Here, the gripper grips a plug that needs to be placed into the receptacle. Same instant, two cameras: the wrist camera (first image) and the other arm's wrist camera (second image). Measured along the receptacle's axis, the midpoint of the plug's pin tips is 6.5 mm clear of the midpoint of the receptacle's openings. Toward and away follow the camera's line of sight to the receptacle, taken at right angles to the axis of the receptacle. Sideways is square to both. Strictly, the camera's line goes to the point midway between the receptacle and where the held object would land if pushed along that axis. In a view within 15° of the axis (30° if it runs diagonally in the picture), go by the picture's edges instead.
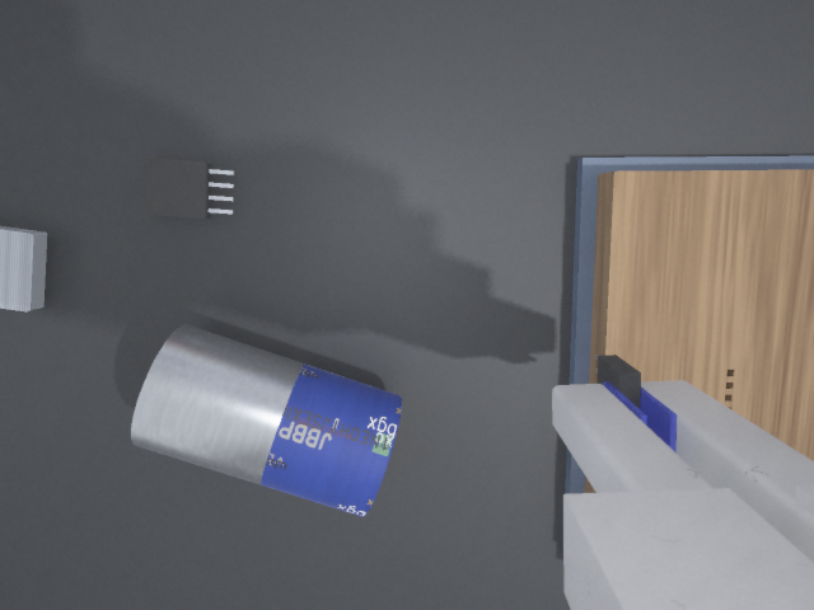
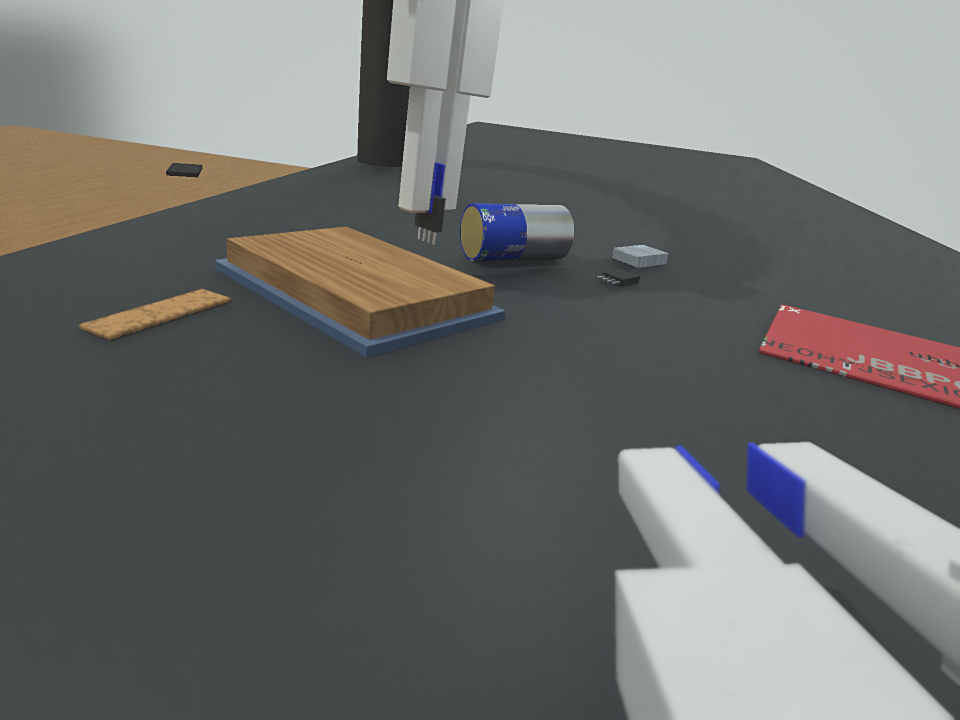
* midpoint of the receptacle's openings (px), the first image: [729, 391]
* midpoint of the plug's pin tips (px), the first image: [597, 377]
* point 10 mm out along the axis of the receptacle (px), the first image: [752, 404]
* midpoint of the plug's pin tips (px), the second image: [426, 241]
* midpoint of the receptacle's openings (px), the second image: [353, 259]
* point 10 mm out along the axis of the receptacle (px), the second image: [354, 238]
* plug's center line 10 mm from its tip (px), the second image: [428, 221]
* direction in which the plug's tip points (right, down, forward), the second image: [-0.15, 0.91, 0.38]
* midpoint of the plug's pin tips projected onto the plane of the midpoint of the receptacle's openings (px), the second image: [425, 254]
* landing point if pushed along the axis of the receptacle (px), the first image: [588, 370]
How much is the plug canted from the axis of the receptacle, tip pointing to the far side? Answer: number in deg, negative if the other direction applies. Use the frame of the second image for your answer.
-2
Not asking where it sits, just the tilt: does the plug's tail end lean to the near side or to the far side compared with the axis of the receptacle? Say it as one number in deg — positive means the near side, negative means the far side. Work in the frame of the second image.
-2
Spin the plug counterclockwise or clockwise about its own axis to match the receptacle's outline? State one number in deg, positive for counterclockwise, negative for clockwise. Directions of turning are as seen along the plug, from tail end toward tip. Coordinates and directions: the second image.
-2
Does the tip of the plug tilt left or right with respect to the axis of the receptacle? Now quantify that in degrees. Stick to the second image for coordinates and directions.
left, 2°
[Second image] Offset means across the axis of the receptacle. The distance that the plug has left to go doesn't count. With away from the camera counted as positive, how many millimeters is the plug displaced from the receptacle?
19.3 mm
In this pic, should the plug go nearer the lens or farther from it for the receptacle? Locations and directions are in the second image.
Nearer
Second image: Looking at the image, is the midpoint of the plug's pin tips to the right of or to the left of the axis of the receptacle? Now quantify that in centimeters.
right, 3.42 cm
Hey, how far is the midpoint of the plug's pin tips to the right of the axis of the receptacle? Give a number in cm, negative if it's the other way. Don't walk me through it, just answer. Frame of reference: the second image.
3.42
